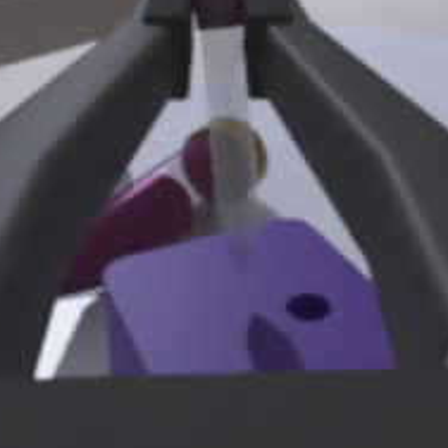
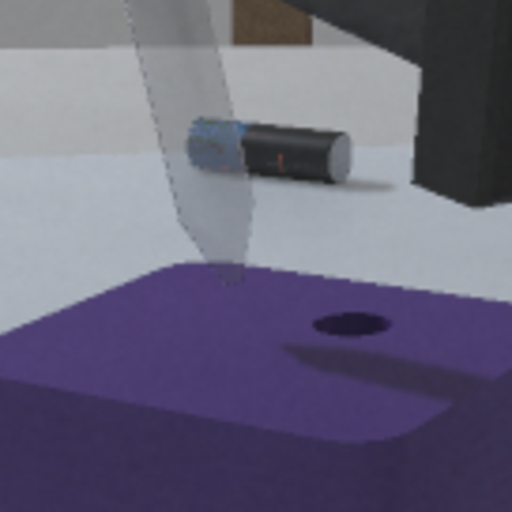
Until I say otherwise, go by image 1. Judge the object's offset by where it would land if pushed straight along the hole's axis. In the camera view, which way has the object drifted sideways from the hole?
To the left
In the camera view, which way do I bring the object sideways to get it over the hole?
To the right
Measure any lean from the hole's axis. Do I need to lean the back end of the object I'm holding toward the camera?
Yes.
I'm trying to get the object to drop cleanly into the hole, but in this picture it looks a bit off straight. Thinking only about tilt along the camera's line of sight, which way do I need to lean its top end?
Toward the camera
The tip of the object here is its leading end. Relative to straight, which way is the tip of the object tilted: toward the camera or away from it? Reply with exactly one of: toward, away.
toward
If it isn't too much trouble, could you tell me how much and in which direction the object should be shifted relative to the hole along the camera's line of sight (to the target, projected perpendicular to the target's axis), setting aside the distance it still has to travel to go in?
4 mm toward the camera
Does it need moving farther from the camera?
No.
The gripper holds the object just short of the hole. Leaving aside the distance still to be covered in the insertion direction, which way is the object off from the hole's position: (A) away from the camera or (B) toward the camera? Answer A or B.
A
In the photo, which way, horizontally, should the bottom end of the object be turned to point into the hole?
Left
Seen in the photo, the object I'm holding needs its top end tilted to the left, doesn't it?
No
